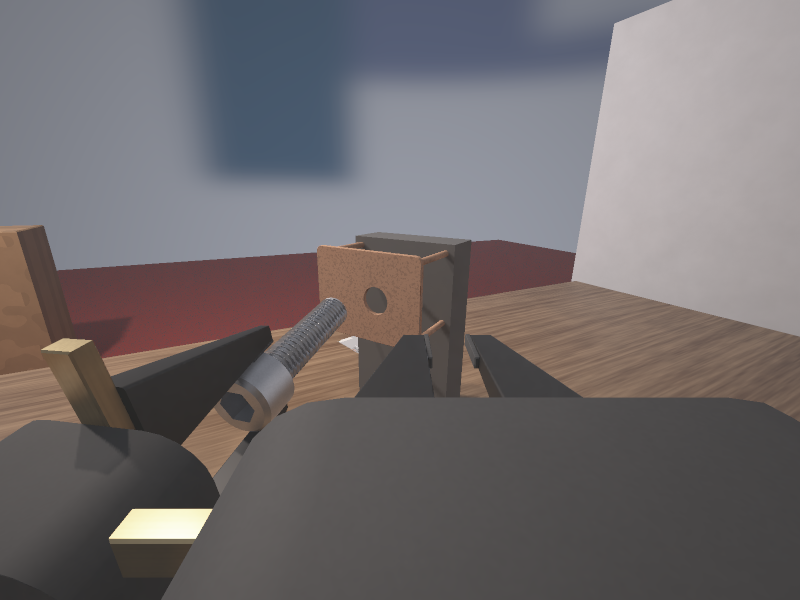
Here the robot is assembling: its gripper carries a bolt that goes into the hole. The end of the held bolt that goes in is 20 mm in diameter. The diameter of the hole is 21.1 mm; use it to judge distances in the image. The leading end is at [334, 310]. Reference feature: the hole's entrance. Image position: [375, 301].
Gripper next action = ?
Tilt the bolt's rear end 14° toward the top of the picture and 9° to the far side, pivoting on its leading end. Shift the bolt 5.2 mm toward the bottom of the picture and 8.4 mm to the near side. Then guide it straight in.
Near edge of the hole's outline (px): [385, 296]
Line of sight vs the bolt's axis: 38°
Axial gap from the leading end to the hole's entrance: 33.5 mm
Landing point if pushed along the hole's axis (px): [364, 298]
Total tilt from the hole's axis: 17°
